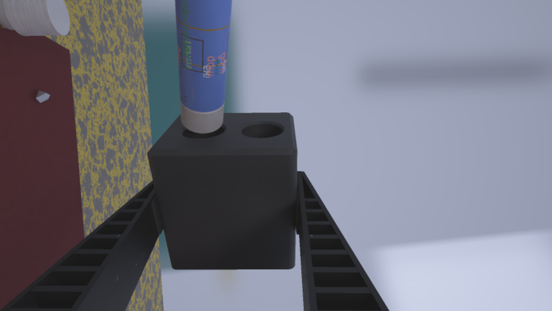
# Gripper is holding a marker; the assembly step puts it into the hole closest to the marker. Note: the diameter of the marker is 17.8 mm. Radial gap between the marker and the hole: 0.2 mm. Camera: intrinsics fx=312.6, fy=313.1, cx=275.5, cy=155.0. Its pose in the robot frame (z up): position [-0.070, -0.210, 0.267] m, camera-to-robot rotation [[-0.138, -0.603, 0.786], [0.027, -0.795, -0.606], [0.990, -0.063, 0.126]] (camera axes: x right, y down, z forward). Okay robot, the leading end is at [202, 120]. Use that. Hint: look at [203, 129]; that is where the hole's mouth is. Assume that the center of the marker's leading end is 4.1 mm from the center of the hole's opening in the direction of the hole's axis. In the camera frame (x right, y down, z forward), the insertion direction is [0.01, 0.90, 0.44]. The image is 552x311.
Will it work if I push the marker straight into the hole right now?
No. Swing the marker's rear end 6 deg to the left and 23 deg away from the viewer, pivoting on its leading end. Then guide it straight in.
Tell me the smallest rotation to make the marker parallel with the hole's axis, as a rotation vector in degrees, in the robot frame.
[-8, 1, -22]
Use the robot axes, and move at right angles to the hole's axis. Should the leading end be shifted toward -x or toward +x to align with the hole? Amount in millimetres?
0 mm
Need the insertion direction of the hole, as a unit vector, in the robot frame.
[-0.19, -0.98, 0.01]
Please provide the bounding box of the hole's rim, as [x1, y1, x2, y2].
[182, 122, 224, 137]
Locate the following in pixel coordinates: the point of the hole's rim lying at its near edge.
[204, 137]
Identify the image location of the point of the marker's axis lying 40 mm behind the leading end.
[203, 33]
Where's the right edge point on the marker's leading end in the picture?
[220, 120]
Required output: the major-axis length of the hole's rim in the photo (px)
42 px
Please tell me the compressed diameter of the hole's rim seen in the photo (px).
15 px
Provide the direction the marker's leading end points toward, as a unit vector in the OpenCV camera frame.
[-0.18, 0.67, 0.72]
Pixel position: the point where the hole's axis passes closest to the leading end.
[202, 120]
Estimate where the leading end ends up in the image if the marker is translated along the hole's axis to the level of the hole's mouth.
[203, 129]
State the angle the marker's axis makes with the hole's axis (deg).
23 deg
